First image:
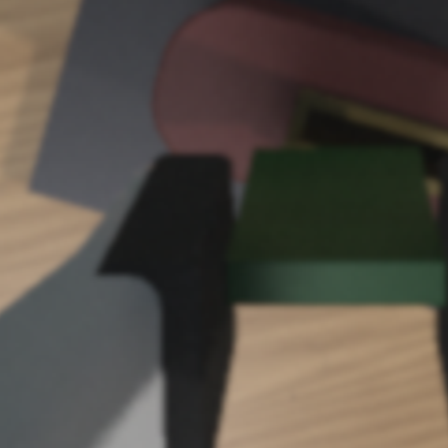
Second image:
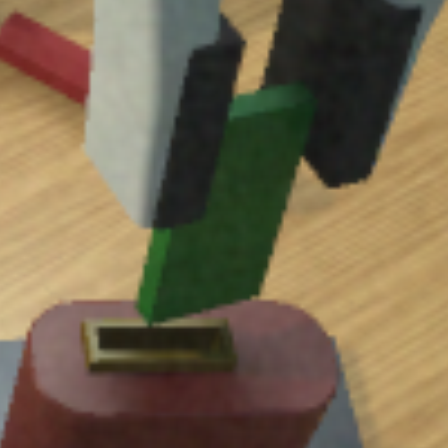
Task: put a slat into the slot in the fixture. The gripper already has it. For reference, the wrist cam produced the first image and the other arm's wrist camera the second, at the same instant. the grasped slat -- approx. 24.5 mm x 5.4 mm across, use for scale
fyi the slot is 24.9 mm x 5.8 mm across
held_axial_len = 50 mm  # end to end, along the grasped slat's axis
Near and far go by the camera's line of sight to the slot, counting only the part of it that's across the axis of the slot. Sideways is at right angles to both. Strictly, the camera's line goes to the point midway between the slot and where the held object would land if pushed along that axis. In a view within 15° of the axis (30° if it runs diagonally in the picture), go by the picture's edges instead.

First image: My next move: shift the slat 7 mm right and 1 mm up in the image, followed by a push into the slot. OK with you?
No. Tilt the slat's tail end 6° up in the image, pivoting on its tip. Twist it 17° clockwise, as seen from its tail end. Then make that move, and slide it straight in.
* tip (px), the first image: (336, 163)
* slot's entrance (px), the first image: (380, 146)
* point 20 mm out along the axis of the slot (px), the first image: (386, 168)
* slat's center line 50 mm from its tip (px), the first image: (336, 283)
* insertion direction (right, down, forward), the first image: [-0.01, -0.10, 1.00]
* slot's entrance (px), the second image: (161, 338)
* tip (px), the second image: (197, 302)
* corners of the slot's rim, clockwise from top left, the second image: (95, 327), (220, 326), (226, 350), (100, 352)
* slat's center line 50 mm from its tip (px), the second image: (249, 103)
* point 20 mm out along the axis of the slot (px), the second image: (184, 275)
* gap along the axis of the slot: 7 mm
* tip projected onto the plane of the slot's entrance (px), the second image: (189, 323)
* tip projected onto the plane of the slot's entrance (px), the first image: (335, 156)

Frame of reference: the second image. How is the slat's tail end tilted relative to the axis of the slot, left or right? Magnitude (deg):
left, 4°

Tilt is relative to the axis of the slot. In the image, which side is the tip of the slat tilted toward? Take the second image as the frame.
Right
